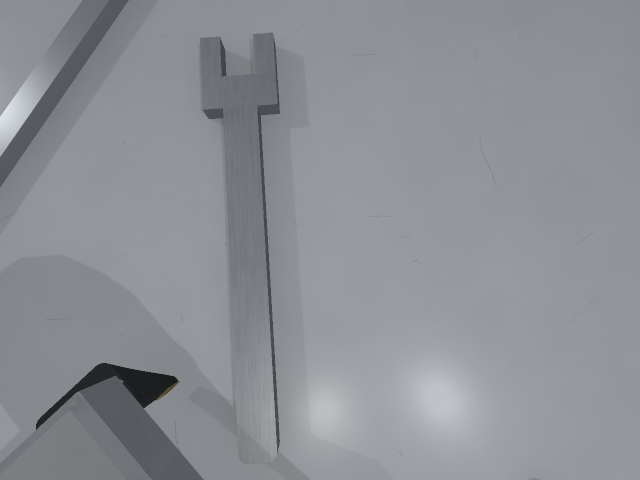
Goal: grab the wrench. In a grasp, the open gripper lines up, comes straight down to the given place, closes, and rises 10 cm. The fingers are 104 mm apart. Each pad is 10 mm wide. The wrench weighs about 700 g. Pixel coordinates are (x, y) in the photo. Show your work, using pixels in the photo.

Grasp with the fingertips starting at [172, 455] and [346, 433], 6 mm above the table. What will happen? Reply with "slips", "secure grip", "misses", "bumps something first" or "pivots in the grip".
Way in: clear.
The fingers overlap it by 7 mm from their tips.
Width at the pads: 22 mm
Once gripped, the pads press on it head-on.
Weight: about 700 g
Center of mass: [247, 214], 140 mm horizontally from the middle of where it's gripped
That's more twist than the pads can resist.
Answer: pivots in the grip
